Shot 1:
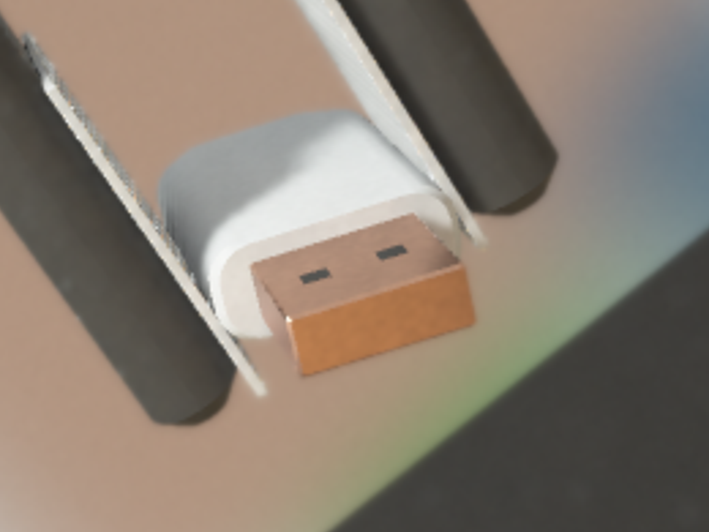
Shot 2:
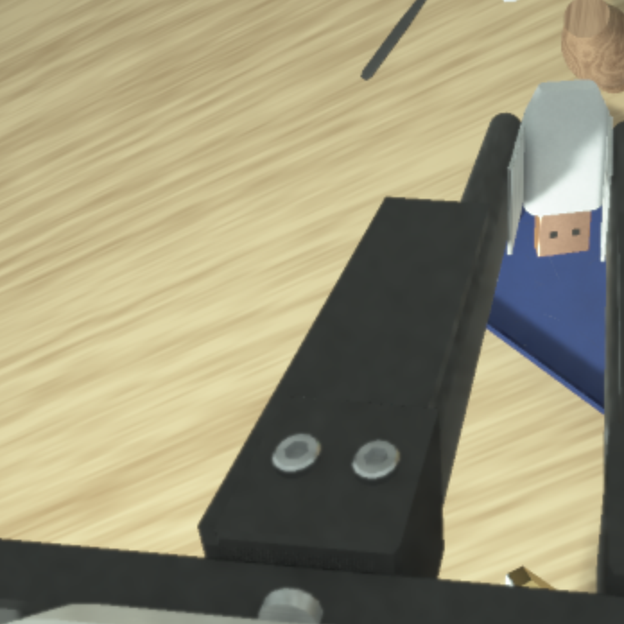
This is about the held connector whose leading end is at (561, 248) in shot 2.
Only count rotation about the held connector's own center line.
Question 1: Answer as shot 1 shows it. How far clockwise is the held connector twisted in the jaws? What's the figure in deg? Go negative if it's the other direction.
18
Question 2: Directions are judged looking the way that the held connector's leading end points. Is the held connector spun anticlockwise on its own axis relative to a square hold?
yes
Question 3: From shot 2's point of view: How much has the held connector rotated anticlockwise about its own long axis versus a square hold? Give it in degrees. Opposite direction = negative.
18
